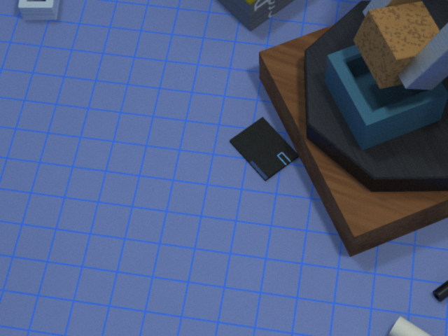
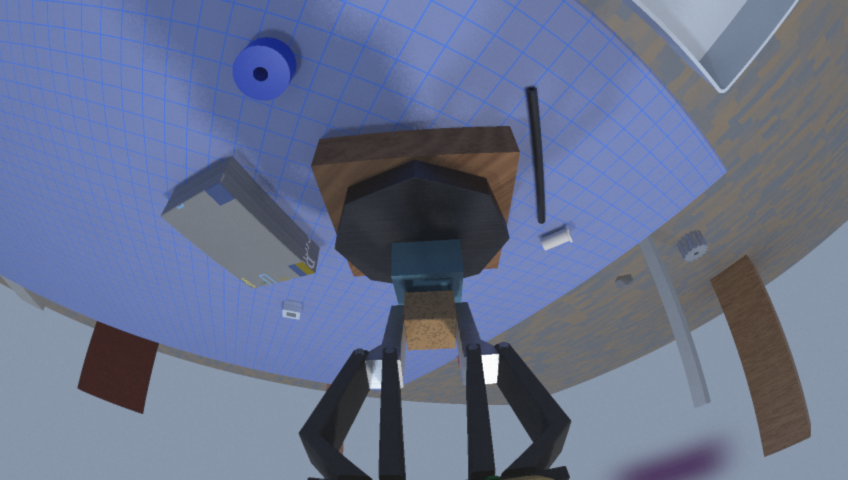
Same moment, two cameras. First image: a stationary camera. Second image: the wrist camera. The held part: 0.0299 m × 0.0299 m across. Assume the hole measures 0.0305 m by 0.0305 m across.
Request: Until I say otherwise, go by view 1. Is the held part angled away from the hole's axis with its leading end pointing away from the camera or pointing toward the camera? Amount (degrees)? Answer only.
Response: Toward, 9°

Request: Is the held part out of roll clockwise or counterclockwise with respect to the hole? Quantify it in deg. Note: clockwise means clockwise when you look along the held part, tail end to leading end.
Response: Clockwise, 1°

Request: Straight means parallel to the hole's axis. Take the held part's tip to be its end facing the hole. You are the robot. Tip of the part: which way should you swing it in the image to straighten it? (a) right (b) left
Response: a

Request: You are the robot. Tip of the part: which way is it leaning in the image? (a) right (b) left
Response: b

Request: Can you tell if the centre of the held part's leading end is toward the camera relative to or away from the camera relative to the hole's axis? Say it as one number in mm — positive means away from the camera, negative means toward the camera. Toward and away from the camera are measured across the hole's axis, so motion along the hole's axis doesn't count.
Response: 0.7

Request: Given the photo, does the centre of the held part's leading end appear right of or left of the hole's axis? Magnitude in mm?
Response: Right, 1.1 mm
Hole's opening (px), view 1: (387, 74)
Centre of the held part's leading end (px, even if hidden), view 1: (392, 59)
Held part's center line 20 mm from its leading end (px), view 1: (407, 32)
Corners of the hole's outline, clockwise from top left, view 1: (345, 61), (400, 40), (429, 87), (373, 109)
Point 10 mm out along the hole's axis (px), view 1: (389, 63)
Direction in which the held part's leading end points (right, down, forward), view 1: [-0.21, 0.53, 0.82]
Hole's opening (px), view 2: (428, 291)
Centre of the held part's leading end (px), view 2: (429, 307)
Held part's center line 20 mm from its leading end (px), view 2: (430, 331)
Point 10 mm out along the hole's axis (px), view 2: (429, 305)
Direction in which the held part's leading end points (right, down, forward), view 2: [-0.02, -0.60, 0.80]
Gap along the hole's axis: 12.3 mm
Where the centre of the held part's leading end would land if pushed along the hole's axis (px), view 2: (428, 290)
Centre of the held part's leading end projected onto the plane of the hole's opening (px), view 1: (389, 73)

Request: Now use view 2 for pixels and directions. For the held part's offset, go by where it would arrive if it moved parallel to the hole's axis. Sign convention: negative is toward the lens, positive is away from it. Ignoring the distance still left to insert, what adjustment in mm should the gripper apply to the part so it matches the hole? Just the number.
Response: 1.3

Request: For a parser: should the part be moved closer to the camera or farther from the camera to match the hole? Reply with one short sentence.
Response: It should be moved farther from the camera.
